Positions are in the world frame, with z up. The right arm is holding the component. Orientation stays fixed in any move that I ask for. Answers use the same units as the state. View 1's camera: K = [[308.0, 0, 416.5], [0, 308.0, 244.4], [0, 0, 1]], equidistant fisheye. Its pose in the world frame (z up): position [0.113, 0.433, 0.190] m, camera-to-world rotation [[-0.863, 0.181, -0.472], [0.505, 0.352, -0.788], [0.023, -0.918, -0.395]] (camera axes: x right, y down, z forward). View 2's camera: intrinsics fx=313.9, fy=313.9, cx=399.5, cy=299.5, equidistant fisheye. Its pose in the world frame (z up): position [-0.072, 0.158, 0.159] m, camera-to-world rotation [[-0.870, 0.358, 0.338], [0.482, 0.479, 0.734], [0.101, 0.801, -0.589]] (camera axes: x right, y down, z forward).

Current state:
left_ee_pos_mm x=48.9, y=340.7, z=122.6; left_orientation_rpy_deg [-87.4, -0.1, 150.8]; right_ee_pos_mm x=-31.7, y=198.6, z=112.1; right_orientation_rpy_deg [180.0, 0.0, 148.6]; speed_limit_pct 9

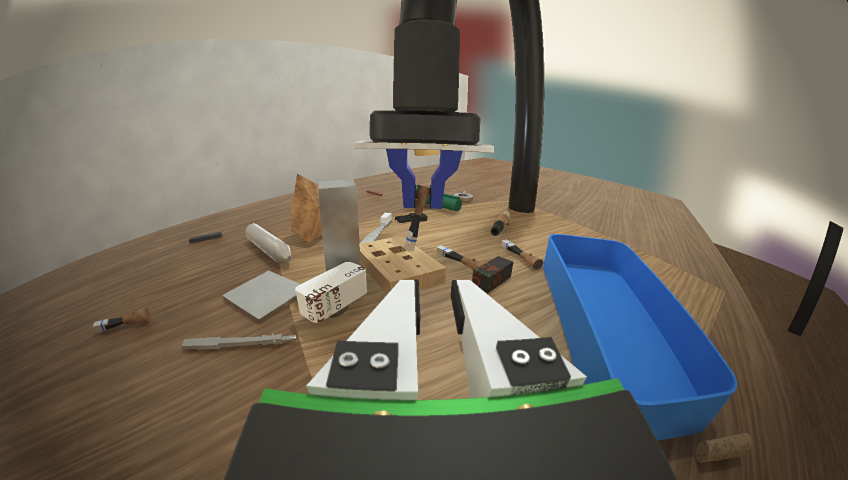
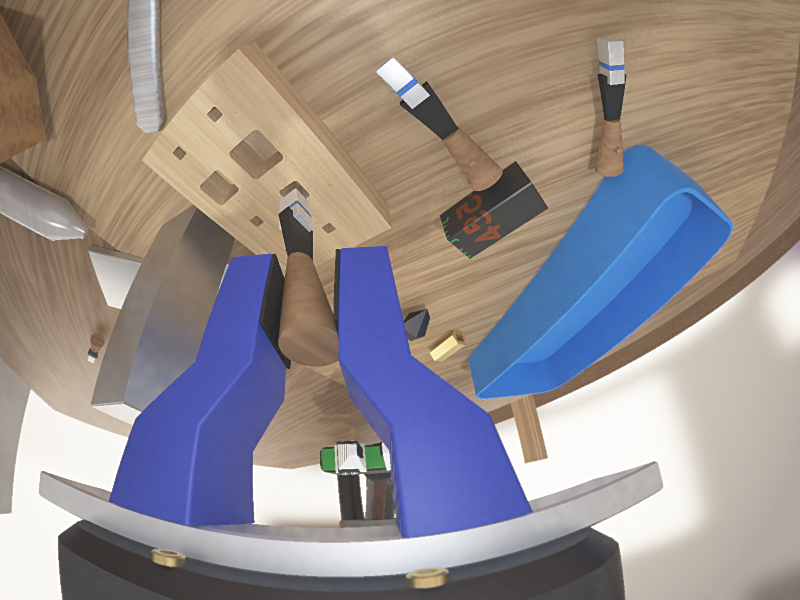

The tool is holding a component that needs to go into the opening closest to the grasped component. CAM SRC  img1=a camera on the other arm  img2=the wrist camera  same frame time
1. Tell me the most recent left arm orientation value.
[-87.4, -0.1, 150.8]
